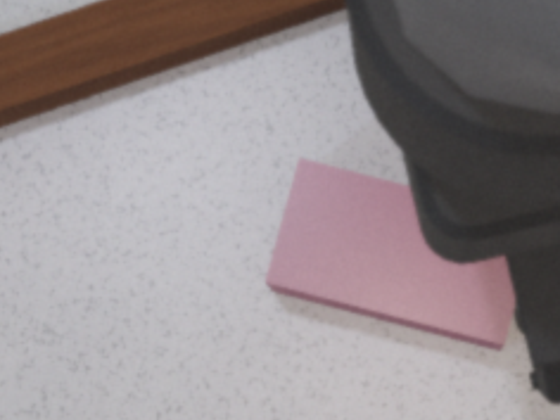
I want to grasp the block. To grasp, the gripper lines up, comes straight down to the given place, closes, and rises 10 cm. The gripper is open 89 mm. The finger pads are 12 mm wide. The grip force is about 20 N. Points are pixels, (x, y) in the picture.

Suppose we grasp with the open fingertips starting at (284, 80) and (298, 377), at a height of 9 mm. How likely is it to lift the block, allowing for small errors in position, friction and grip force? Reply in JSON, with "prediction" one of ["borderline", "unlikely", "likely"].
{"prediction": "borderline"}
